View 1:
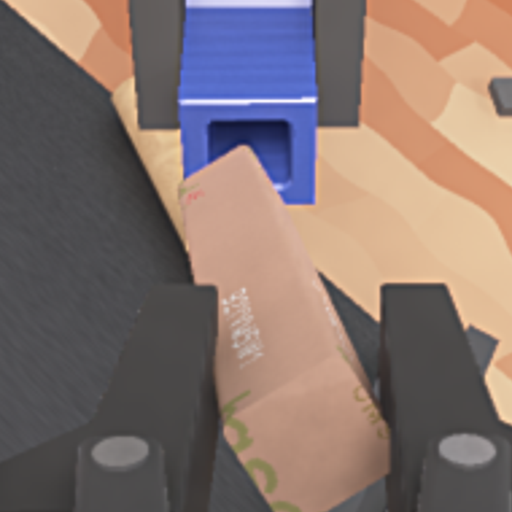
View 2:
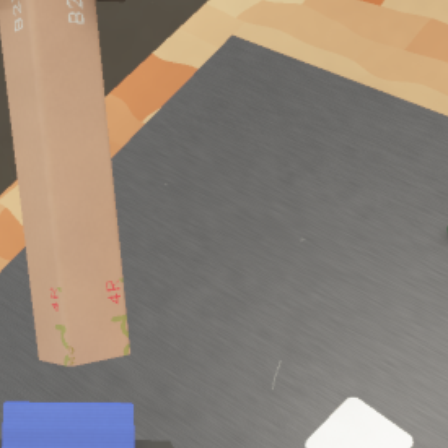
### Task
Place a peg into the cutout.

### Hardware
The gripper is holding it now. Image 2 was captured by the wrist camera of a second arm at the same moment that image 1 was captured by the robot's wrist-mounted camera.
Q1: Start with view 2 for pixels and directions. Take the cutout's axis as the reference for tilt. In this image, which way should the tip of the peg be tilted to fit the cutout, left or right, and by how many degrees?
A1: Left, 7 degrees
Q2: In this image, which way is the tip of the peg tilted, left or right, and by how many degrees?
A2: Right, 7 degrees
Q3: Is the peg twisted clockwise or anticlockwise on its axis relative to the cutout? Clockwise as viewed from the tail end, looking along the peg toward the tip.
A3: anticlockwise
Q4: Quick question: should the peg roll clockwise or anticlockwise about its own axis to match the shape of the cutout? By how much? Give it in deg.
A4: clockwise, 28°
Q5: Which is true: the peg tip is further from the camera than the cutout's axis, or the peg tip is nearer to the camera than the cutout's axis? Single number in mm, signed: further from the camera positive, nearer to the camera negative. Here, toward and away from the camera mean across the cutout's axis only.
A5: 0.1
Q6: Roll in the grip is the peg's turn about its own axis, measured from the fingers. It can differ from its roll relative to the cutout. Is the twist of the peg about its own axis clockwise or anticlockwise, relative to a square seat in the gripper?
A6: anticlockwise
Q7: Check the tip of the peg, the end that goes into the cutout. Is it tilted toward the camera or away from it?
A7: Away from it
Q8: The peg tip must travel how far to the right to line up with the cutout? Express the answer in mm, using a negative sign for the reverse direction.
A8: -2.7
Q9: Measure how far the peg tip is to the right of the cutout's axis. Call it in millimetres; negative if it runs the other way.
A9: 2.7
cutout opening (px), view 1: (249, 155)
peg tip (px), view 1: (231, 199)
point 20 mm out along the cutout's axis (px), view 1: (248, 235)
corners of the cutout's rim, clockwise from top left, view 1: (206, 122), (290, 121), (290, 186), (209, 187)
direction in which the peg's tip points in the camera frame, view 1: [-0.15, -0.18, 0.97]
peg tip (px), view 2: (84, 356)
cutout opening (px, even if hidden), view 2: (69, 414)
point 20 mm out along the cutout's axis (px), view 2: (70, 311)
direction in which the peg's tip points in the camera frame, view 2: [0.11, 0.98, 0.16]
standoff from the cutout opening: 11.1 mm
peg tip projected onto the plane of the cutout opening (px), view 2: (83, 414)
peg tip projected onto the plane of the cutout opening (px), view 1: (232, 155)
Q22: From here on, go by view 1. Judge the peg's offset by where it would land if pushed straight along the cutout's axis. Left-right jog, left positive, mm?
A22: -2.7 mm
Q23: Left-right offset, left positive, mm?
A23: 2.7 mm
